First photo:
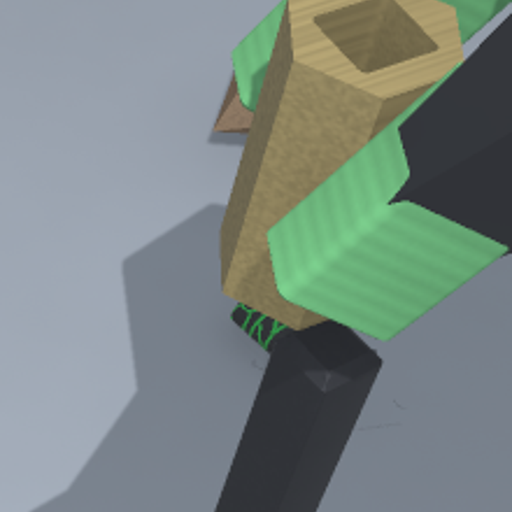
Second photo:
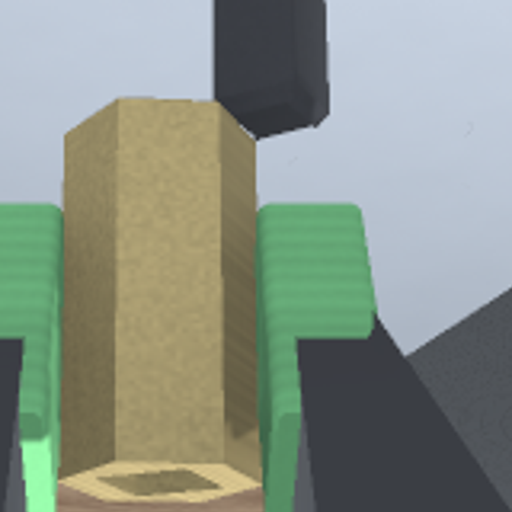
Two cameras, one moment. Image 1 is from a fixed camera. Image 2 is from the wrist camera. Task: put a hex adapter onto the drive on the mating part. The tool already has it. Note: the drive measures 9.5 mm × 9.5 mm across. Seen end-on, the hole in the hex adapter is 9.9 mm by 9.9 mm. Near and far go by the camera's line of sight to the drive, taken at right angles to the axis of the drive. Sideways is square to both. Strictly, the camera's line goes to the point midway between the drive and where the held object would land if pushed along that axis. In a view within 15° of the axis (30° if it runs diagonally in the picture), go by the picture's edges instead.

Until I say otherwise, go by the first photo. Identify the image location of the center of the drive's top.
[332, 343]
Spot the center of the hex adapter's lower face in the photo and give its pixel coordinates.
[292, 269]
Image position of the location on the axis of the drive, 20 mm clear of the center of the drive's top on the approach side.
[378, 229]
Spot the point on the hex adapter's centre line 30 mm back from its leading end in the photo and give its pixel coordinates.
[356, 87]
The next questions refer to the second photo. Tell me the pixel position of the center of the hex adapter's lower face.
[160, 135]
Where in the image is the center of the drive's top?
[272, 121]
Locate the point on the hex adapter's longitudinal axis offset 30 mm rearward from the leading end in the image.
[160, 407]
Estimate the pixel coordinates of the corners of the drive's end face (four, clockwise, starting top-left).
[221, 115], [290, 97], [322, 127], [255, 143]
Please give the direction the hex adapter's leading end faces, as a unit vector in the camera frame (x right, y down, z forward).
[0.00, -0.95, 0.32]
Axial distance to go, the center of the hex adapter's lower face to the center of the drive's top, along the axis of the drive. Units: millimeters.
0 mm
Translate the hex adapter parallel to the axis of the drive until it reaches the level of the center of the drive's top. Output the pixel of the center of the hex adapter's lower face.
[160, 134]
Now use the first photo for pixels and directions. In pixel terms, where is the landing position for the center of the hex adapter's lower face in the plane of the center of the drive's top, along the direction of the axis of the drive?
[291, 270]
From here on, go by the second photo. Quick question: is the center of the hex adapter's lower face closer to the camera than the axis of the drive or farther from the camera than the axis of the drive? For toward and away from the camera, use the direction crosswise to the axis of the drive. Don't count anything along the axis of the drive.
Farther
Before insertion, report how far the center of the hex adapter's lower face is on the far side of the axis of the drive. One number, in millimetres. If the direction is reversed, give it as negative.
3
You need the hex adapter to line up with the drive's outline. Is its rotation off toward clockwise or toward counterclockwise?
It's off toward clockwise.
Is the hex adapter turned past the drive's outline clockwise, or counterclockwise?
clockwise
